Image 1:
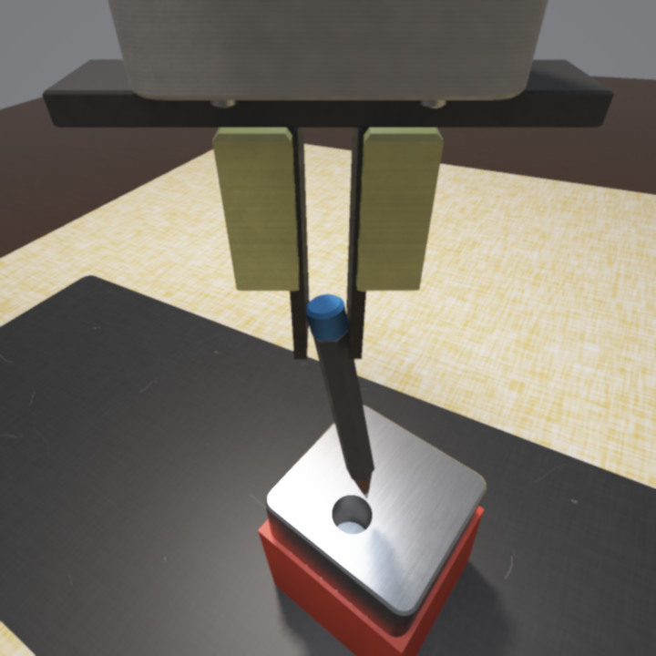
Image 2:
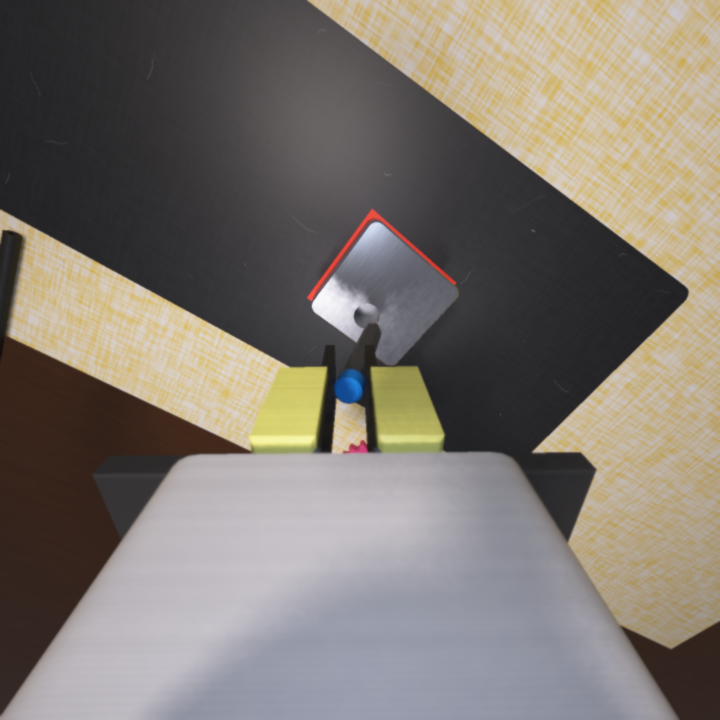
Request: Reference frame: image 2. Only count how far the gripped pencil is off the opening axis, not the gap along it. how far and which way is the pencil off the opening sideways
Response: 5.0 mm right

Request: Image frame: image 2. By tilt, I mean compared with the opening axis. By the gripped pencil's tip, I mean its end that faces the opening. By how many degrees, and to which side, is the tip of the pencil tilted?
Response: 9° to the right

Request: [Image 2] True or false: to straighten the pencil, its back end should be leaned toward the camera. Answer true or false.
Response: false

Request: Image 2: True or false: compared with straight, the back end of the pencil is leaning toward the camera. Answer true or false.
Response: true

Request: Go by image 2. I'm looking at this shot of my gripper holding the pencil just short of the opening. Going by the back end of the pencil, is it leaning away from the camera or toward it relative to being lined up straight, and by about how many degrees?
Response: Toward the camera, 5°
